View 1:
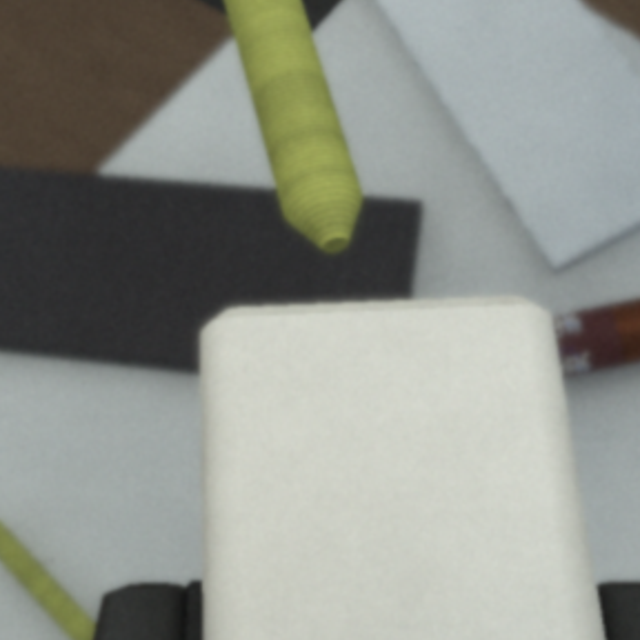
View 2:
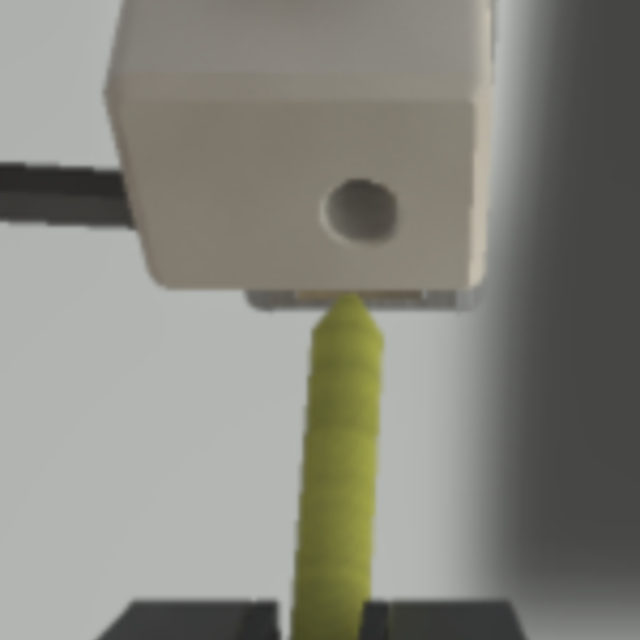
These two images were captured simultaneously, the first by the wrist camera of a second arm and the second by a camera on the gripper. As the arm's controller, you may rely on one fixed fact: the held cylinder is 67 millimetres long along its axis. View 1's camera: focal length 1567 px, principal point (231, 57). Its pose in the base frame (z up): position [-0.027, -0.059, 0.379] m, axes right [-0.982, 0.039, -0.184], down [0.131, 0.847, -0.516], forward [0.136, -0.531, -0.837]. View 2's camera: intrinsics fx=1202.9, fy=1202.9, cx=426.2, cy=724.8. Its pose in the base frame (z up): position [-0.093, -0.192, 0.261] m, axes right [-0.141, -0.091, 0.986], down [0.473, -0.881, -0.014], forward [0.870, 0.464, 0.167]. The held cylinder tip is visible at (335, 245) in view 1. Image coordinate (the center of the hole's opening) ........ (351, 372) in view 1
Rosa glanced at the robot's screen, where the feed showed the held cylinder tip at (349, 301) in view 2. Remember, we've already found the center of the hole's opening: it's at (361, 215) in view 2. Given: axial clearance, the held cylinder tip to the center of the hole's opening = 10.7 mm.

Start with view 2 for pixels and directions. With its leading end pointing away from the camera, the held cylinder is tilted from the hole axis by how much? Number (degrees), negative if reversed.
-11
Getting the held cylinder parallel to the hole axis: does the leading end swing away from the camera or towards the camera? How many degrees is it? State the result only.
away, 11 deg
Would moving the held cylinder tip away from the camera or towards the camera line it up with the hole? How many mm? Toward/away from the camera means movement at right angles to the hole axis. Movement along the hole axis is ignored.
towards, 0.5 mm
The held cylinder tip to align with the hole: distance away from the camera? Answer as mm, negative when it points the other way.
-0.5
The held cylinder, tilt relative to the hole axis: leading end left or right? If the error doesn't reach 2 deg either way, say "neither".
neither
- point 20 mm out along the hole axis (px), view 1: (333, 137)
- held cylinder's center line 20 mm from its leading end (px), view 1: (275, 46)
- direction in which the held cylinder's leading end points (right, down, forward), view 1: [0.21, 0.75, -0.63]
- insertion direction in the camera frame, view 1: [0.02, 0.80, -0.61]
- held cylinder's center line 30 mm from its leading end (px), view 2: (330, 614)
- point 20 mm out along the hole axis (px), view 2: (355, 375)
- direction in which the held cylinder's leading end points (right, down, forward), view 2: [0.03, -0.95, 0.31]
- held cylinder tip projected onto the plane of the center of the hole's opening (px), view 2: (353, 219)
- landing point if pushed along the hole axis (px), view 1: (345, 377)
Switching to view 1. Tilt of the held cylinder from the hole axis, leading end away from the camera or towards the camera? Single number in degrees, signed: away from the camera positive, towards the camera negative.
-1
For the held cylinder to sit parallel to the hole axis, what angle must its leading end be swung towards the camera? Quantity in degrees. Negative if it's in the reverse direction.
-1
